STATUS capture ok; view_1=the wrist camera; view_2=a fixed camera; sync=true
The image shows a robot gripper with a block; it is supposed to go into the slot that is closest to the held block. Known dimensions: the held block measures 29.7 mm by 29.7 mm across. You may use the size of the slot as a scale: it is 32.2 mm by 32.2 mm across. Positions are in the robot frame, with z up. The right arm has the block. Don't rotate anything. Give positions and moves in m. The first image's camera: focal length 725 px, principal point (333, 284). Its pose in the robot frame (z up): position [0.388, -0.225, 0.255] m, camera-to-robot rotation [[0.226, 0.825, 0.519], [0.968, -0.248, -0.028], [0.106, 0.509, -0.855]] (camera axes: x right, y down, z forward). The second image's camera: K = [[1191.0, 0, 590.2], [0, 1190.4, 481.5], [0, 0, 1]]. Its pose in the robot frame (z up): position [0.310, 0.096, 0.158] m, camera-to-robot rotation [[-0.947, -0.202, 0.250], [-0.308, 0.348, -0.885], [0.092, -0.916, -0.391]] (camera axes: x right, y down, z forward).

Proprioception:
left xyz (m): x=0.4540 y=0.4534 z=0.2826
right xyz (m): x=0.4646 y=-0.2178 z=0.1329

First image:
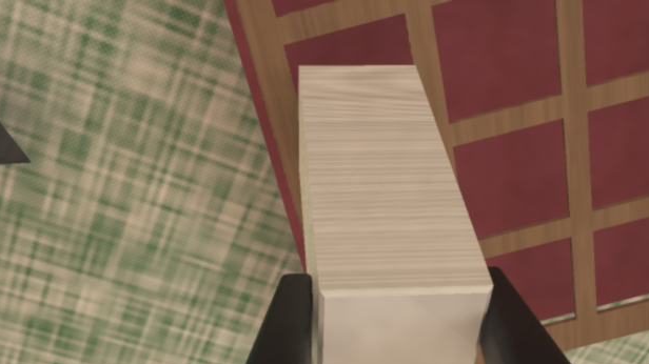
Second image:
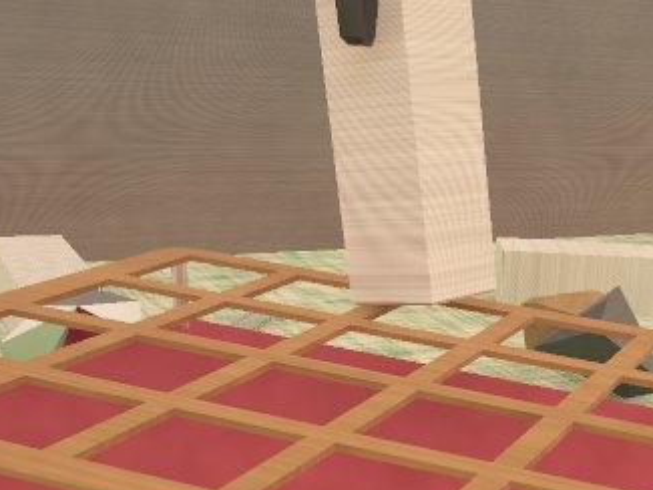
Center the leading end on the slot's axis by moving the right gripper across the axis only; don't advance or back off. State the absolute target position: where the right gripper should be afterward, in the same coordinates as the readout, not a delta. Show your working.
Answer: Now at x=0.4646 y=-0.2178 z=0.1329
Move by x=-0.0057 y=0.0025 z=0.0000
x: 0.4646 - 0.0057 = 0.4589
y: -0.2178 + 0.0025 = -0.2153
z: 0.1329 + 0.0000 = 0.1329
Answer: x=0.4589 y=-0.2153 z=0.1329
